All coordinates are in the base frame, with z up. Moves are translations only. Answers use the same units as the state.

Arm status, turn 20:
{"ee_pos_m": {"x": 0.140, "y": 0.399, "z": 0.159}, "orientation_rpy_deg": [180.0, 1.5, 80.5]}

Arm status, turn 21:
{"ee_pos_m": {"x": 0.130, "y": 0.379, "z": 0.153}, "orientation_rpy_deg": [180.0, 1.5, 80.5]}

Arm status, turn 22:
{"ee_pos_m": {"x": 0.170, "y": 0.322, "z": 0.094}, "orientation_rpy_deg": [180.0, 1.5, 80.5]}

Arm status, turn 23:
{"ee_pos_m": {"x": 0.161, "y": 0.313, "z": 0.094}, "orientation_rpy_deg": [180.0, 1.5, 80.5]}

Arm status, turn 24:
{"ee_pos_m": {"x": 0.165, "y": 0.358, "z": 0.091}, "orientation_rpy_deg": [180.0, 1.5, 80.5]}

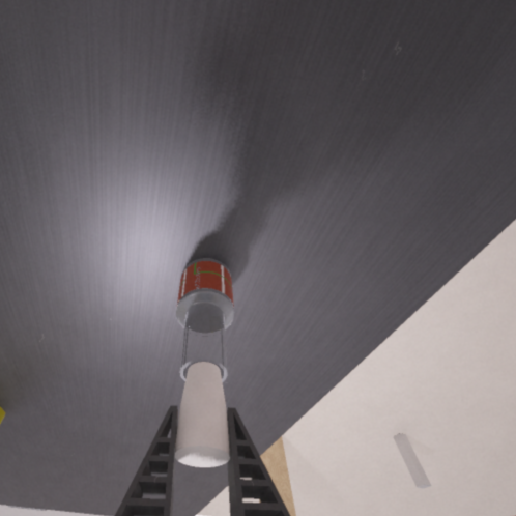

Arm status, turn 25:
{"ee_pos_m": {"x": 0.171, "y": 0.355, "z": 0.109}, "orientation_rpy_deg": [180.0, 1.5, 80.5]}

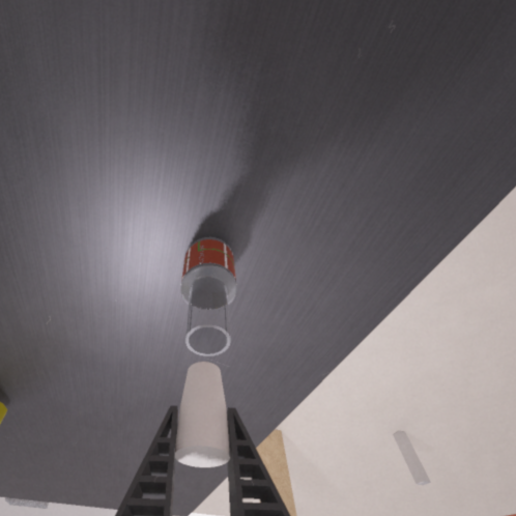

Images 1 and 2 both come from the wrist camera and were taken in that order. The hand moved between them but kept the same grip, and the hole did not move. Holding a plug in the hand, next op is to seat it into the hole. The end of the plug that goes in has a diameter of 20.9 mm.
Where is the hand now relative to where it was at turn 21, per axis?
{"x": 0.041, "y": -0.024, "z": -0.044}

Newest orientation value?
[180.0, 1.5, 80.5]

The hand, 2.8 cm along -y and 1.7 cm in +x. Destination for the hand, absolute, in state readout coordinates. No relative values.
{"x": 0.188, "y": 0.327, "z": 0.109}
